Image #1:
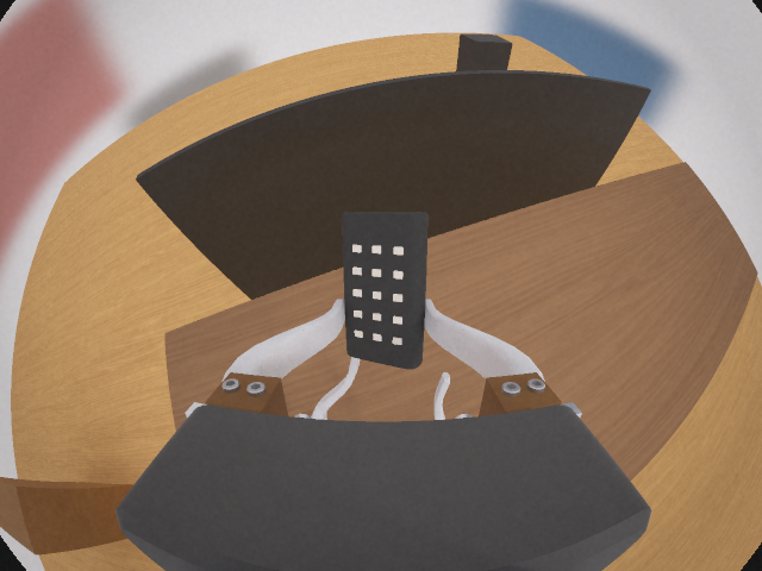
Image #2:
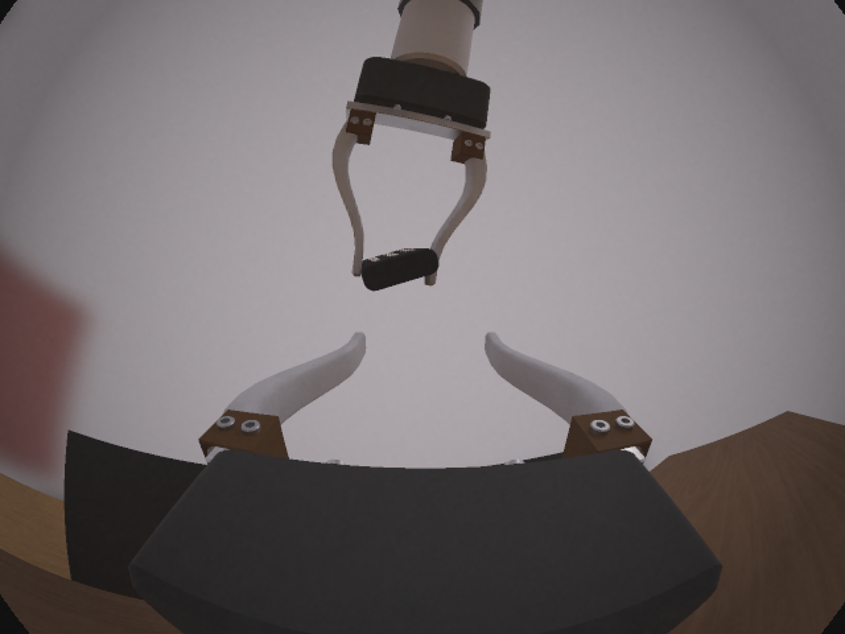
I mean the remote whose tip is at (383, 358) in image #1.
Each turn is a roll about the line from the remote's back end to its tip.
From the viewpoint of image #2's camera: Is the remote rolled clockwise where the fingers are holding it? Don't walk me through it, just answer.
No

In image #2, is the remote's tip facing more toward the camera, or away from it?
Toward

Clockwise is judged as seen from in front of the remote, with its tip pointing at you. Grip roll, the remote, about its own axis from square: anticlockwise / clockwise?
Anticlockwise

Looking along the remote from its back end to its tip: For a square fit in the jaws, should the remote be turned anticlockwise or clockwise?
Anticlockwise
